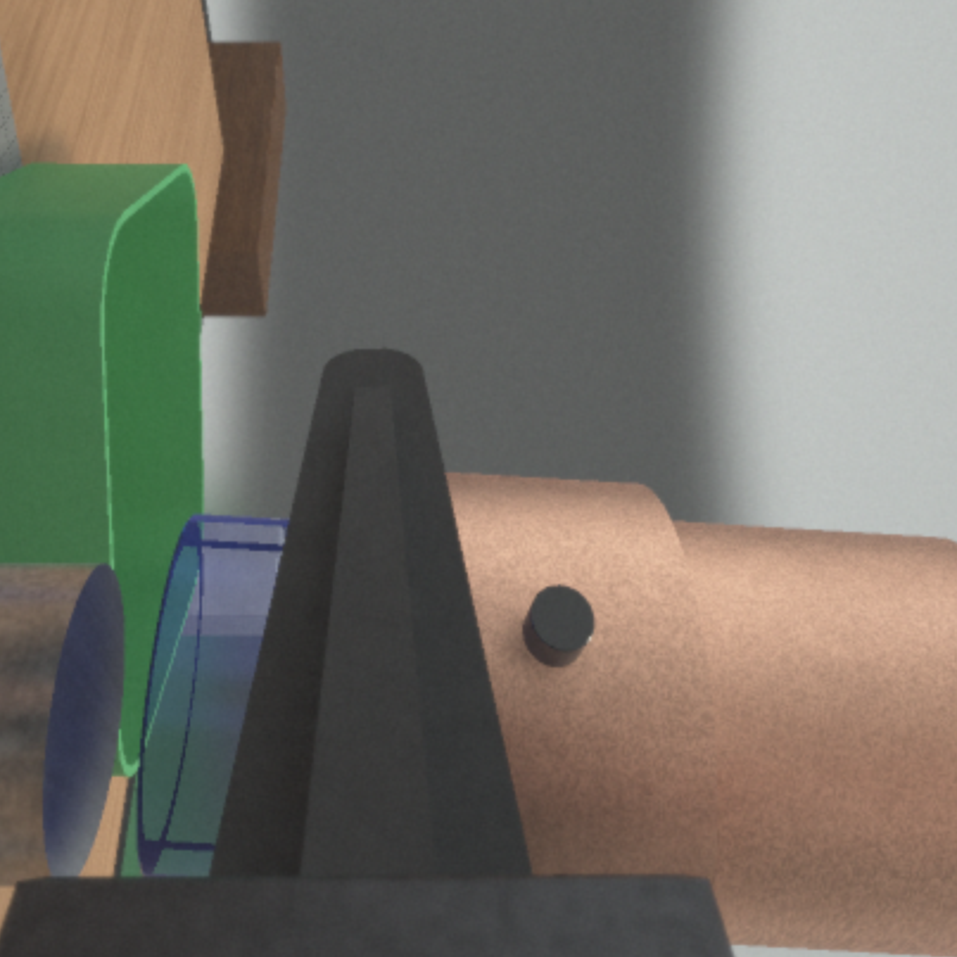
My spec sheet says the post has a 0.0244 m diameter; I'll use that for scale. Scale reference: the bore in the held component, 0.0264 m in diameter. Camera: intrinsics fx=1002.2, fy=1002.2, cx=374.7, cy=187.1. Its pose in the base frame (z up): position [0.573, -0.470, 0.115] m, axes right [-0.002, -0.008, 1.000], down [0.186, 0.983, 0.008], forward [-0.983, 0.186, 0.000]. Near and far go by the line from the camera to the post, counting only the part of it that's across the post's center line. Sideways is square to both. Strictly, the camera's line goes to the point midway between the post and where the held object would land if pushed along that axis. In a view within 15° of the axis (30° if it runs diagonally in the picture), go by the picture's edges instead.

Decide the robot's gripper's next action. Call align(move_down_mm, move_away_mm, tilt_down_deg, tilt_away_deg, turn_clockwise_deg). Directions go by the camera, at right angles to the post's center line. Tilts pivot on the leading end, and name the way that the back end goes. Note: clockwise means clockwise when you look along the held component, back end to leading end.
align(2.5, -10.2, -3, -2, 0)

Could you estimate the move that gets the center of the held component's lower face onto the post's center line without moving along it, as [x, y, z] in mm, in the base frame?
[9.6, -4.3, 0.0]

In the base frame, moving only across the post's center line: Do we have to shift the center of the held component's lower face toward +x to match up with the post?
yes

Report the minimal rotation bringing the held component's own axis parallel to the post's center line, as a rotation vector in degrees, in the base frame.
[3, 0, 0]
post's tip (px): (89, 714)
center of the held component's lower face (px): (174, 684)
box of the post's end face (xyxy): [42, 563, 125, 887]
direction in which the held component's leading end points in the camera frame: [-1.00, -0.06, -0.01]
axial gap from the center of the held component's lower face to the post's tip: 5.3 mm
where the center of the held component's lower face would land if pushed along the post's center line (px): (119, 683)
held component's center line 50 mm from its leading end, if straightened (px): (694, 688)
